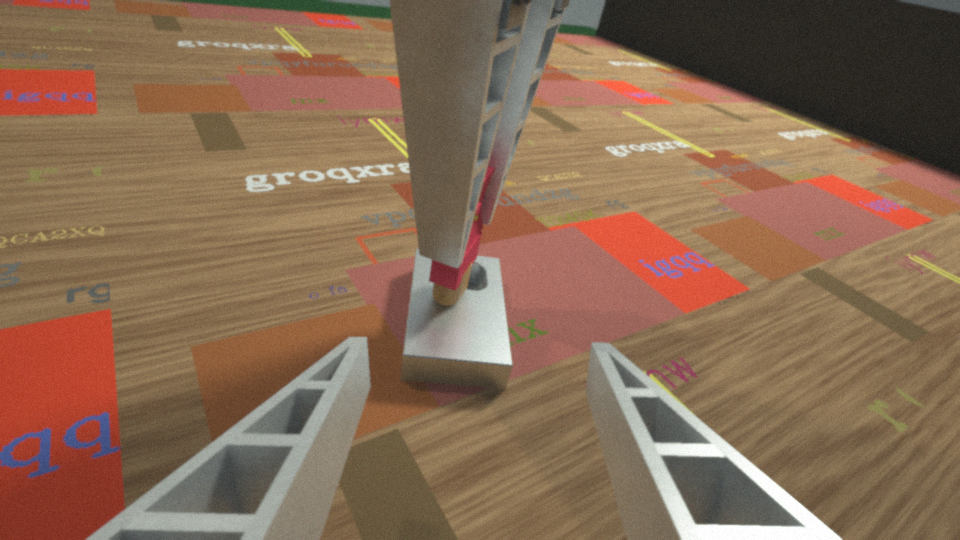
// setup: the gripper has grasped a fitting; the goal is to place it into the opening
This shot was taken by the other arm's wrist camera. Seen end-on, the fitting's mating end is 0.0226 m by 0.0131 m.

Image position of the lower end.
(449,291)

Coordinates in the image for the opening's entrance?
(472,275)

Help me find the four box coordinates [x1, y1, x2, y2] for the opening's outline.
[458, 261, 486, 290]

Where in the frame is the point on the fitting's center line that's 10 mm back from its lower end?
(452,274)

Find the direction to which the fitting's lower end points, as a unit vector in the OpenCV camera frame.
[-0.17, 0.79, 0.59]

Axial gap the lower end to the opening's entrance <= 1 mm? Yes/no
Yes

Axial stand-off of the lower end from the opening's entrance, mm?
1 mm

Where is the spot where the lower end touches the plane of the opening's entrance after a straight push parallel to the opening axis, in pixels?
(449,292)

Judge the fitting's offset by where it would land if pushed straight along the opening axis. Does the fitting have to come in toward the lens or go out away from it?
out

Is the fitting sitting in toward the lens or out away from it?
in

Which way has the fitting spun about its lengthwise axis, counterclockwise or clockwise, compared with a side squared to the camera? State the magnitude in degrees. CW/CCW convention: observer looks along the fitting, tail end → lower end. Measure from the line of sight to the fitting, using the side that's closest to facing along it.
16° clockwise

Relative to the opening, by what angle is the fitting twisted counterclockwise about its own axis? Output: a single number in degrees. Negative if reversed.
-21

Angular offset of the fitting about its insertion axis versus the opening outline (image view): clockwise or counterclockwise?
clockwise

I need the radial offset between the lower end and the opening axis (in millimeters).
19
